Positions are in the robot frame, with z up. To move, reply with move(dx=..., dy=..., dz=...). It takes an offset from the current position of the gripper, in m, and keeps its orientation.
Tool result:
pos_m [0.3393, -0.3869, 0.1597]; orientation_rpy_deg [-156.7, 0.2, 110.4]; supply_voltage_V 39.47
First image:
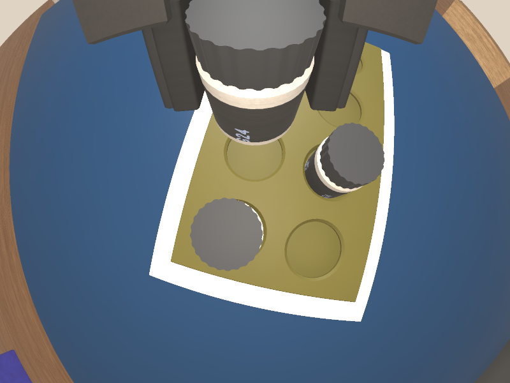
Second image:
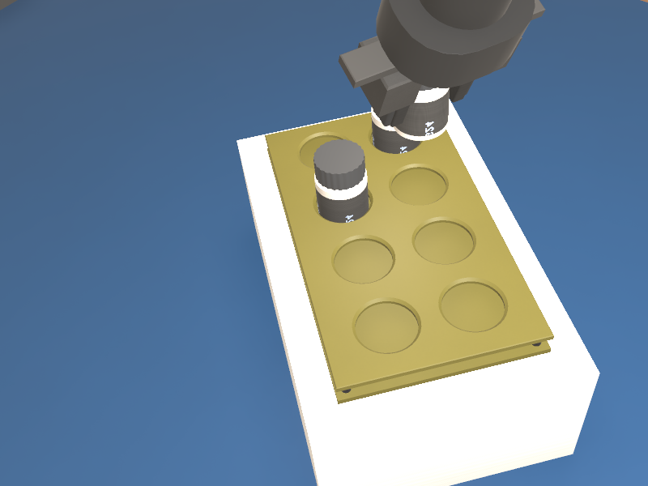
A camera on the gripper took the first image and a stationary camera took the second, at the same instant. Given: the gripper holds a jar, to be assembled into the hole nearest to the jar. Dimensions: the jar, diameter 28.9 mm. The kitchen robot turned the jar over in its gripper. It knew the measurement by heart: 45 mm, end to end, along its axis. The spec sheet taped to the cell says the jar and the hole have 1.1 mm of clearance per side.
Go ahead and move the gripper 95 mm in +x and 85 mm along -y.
move(dx=0.0950, dy=-0.0850, dz=0.0000)
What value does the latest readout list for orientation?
[-156.7, 0.2, 110.4]
